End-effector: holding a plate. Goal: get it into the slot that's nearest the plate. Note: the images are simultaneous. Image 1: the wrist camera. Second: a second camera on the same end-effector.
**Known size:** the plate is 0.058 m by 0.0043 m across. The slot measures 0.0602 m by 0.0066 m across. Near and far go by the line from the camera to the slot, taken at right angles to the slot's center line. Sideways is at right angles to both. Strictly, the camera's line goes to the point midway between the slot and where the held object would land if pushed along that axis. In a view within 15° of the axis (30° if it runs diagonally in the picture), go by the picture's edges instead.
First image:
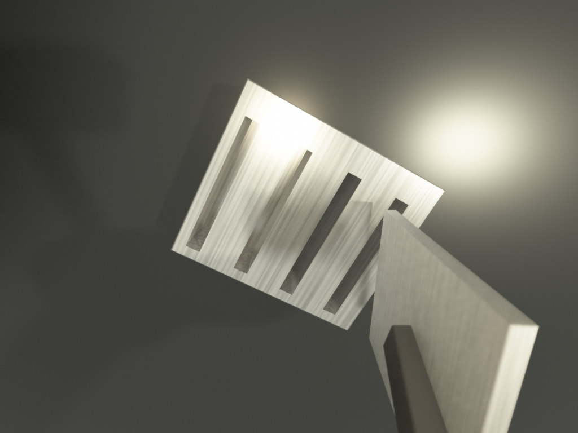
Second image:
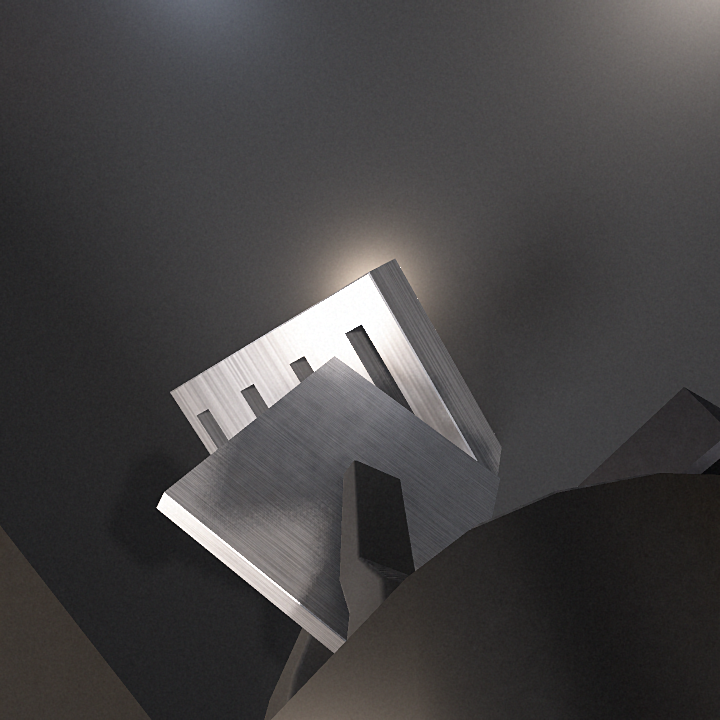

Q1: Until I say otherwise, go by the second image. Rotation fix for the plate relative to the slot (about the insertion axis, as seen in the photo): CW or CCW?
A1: CW

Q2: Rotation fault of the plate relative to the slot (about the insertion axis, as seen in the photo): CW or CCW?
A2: CCW

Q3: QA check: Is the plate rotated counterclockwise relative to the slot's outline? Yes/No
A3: Yes

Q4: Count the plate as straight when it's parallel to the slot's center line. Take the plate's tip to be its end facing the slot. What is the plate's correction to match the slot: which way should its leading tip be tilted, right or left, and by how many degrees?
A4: Left, 2 degrees

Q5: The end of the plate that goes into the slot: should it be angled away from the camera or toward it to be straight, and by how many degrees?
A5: Away from the camera, 2°

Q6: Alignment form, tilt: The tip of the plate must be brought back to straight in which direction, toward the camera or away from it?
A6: The tip must be brought back 2° away from the camera.

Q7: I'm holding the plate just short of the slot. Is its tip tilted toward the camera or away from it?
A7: Toward the camera.

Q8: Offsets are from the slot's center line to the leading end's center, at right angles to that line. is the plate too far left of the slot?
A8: no

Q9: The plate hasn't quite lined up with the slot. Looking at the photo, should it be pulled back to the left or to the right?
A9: It should be pulled back to the left.

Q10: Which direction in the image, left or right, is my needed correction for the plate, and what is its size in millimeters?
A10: Left, 3.6 mm

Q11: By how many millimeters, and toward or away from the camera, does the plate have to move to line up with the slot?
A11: 4.8 mm away from the camera.
